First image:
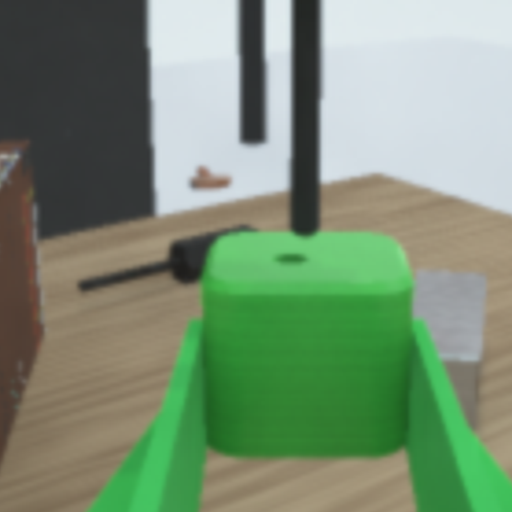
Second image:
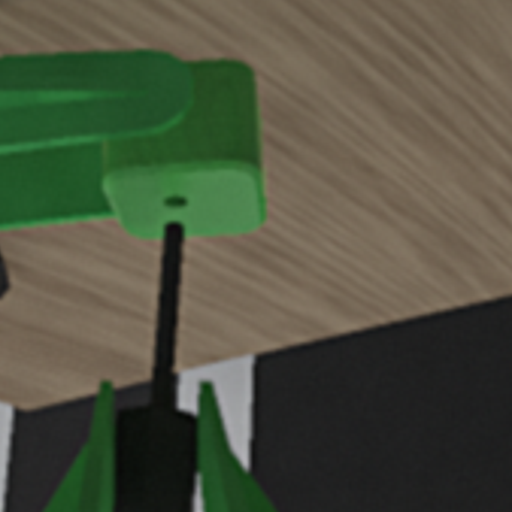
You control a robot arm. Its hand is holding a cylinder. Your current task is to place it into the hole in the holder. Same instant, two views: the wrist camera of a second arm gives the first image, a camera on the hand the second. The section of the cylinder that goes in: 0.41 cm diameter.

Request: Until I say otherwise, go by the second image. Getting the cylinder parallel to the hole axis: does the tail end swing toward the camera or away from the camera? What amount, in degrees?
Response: toward, 1°

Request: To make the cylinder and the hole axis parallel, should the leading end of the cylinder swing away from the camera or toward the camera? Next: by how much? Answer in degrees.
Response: away, 1°

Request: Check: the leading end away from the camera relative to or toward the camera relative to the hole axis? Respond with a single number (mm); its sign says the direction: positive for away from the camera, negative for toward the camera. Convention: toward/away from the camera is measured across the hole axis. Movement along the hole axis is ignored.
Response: 2.0

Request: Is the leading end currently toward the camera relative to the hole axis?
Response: no

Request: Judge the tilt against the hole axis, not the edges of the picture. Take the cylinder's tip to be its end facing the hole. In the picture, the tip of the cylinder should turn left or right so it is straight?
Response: left

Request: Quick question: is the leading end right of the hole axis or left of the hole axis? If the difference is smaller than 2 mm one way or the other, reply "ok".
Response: ok

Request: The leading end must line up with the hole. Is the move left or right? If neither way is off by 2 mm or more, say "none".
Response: none
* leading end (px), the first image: [304, 234]
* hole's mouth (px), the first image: [290, 258]
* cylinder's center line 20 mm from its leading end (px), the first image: [305, 91]
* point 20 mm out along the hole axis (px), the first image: [290, 116]
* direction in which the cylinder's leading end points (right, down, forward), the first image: [0.00, 0.90, 0.44]
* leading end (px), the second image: [174, 223]
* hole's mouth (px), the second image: [175, 202]
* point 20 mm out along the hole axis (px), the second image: [175, 298]
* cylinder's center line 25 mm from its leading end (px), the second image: [165, 346]
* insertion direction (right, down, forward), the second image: [0.01, -0.97, 0.23]
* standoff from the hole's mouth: 3.7 mm
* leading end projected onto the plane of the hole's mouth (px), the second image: [174, 207]
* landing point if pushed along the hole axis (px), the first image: [304, 259]
